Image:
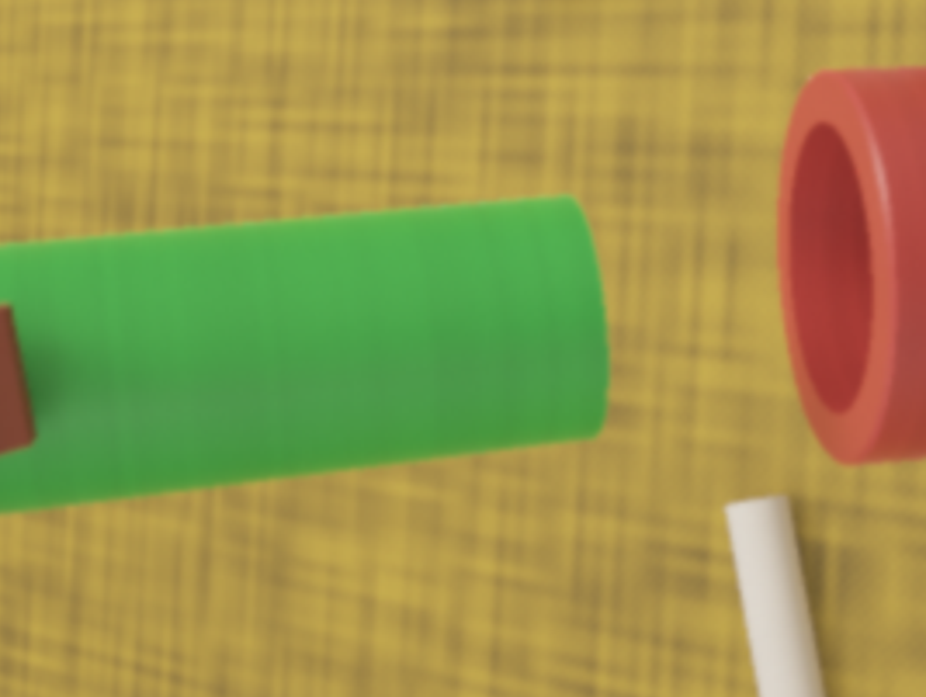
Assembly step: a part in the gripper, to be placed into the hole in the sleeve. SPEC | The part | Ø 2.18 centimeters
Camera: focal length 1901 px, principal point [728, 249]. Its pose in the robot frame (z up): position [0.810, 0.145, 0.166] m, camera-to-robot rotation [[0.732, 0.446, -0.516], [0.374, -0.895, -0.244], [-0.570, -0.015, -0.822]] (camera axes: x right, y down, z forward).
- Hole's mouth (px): [827, 268]
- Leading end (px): [578, 317]
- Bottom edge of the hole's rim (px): [836, 414]
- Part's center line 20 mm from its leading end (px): [350, 341]
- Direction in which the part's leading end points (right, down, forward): [0.95, -0.09, 0.30]
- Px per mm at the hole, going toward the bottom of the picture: 11.2
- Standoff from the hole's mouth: 22 mm
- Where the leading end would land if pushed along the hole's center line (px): [820, 301]
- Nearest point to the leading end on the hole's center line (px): [581, 282]
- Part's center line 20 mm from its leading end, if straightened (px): [348, 331]

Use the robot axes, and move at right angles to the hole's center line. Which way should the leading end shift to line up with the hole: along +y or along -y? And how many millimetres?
4 mm +y

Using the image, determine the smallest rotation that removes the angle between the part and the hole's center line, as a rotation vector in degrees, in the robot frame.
[0, -4, -2]

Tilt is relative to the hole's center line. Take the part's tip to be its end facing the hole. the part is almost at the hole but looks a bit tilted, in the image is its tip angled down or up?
its tip is angled up.

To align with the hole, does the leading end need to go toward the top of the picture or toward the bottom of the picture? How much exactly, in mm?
3 mm up

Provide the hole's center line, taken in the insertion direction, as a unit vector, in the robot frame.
[0.57, 0.35, -0.74]

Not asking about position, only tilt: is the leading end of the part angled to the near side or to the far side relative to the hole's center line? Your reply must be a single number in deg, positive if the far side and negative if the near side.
4

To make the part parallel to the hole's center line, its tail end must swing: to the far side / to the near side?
Far side
